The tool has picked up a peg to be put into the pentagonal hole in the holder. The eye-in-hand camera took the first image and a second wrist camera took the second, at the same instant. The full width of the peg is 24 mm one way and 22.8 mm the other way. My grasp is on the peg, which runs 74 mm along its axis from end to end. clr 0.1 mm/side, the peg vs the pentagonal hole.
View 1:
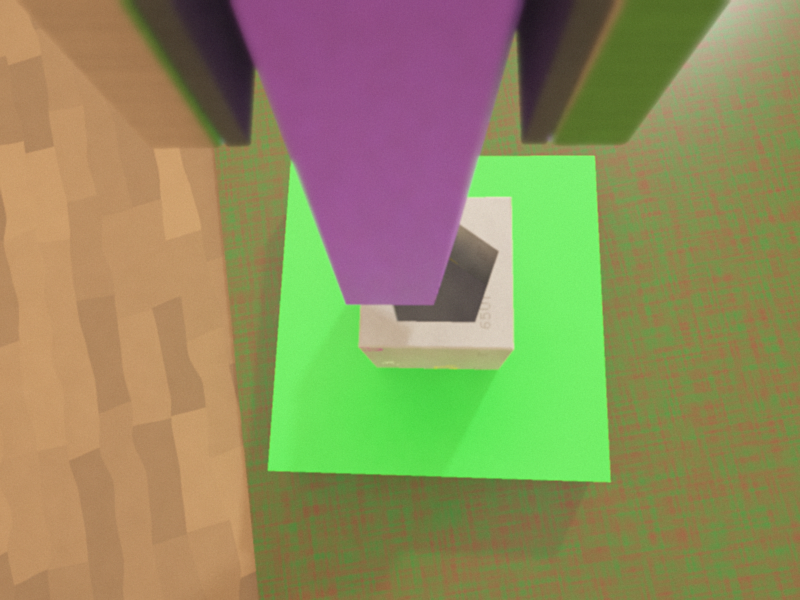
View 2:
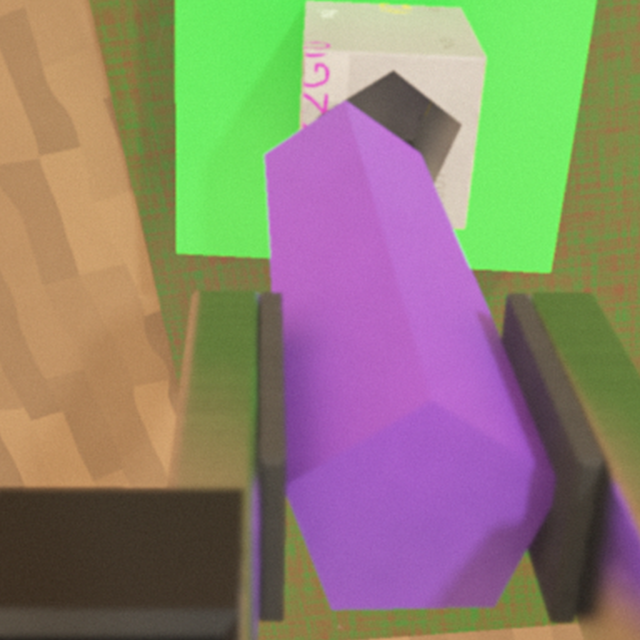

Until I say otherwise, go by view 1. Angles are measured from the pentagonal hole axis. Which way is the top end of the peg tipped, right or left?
It's tipped right.
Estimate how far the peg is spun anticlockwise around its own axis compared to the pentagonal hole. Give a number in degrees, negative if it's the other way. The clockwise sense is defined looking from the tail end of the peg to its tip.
1
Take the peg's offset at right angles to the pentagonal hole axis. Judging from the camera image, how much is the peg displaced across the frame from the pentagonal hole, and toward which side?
7.8 mm toward the left
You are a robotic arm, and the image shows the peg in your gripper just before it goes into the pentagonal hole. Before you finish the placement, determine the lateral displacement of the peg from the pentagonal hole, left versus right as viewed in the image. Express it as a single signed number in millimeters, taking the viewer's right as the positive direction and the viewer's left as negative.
-7.8 mm
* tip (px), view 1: (389, 247)
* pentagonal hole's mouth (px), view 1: (436, 270)
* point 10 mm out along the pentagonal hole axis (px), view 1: (436, 254)
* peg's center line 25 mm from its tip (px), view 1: (387, 187)
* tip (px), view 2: (341, 177)
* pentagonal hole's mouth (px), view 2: (387, 143)
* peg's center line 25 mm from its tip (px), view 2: (359, 253)
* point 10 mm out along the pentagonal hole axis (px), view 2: (390, 166)
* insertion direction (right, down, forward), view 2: [0.05, -0.41, 0.91]
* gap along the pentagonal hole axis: 0.0149 m
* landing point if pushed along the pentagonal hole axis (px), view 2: (340, 142)
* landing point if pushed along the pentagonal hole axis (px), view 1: (396, 270)
